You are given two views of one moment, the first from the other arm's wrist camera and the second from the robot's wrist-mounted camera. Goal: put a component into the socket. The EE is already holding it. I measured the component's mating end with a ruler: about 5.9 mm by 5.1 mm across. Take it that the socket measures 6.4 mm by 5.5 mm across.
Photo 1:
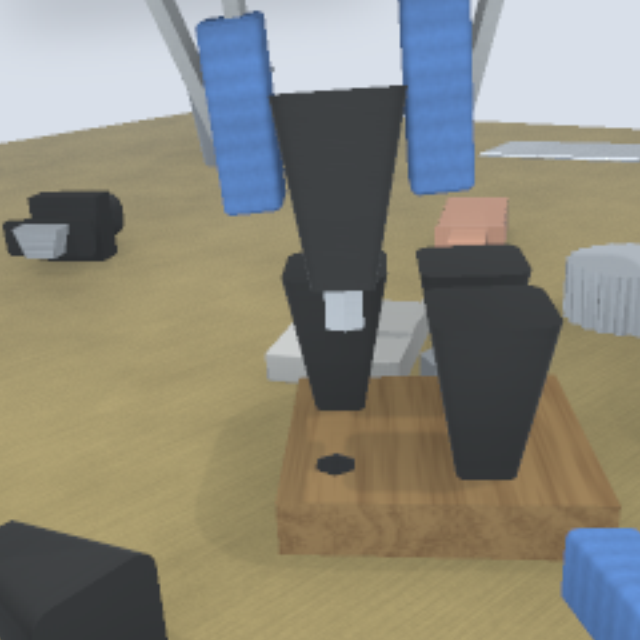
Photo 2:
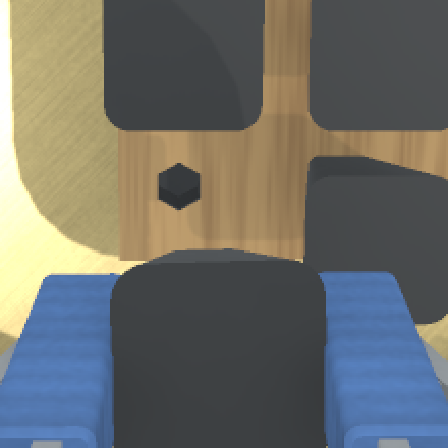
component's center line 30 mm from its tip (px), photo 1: (338, 98)
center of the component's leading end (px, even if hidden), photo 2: (202, 277)
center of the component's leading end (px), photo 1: (344, 326)
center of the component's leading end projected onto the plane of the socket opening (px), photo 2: (196, 210)
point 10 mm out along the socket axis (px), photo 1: (333, 405)
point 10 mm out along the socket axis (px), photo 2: (180, 209)
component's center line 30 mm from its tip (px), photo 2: (219, 369)

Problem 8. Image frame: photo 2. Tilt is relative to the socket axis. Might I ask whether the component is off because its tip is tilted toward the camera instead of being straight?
No

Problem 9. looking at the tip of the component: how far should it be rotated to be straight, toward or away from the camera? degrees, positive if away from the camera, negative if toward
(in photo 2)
-8.5°
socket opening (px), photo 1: (335, 464)
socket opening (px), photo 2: (179, 186)
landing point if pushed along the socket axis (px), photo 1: (350, 476)

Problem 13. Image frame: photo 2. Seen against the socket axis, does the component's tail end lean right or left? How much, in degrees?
right, 0.9°

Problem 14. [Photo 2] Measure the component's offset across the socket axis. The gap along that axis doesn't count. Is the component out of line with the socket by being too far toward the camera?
No

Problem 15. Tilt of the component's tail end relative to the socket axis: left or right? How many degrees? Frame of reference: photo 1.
right, 0.6°

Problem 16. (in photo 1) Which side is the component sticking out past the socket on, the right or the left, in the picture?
right

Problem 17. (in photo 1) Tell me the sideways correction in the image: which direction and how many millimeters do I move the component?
Left, 2 mm
